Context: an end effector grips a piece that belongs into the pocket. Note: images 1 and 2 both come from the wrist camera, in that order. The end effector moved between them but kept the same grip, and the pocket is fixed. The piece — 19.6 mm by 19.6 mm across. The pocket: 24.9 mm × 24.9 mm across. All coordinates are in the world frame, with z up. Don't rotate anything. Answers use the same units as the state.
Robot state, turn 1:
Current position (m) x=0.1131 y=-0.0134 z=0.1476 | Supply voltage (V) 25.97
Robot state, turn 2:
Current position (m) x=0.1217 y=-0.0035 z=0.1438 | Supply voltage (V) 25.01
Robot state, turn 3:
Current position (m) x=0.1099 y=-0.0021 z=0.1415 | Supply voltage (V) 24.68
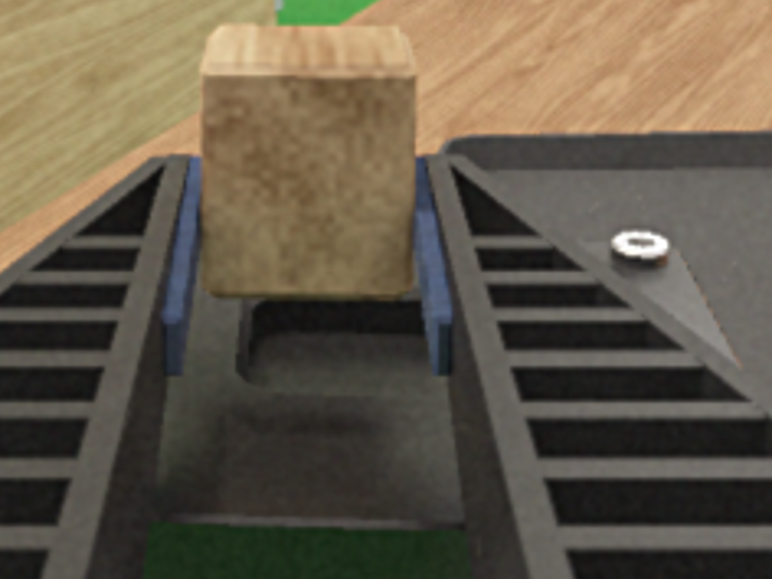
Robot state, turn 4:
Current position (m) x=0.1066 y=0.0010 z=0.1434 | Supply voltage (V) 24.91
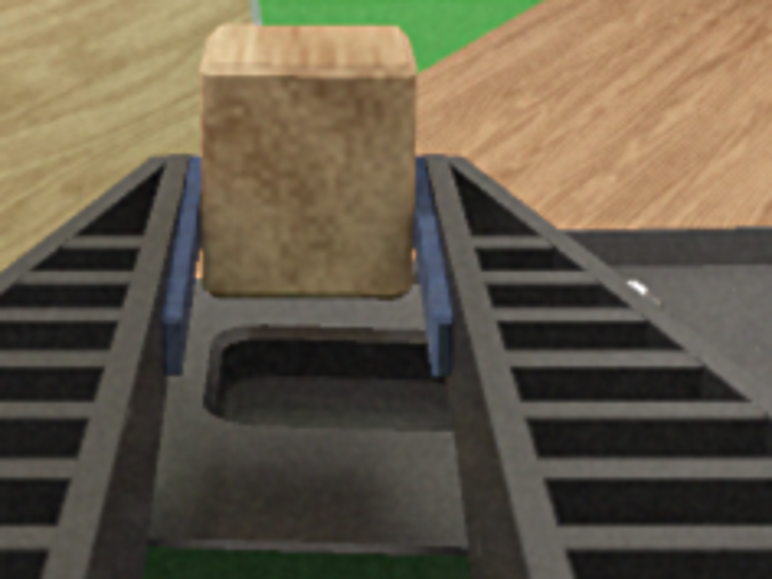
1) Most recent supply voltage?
24.91 V
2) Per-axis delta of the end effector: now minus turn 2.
x=-0.0151 y=0.0045 z=-0.0004
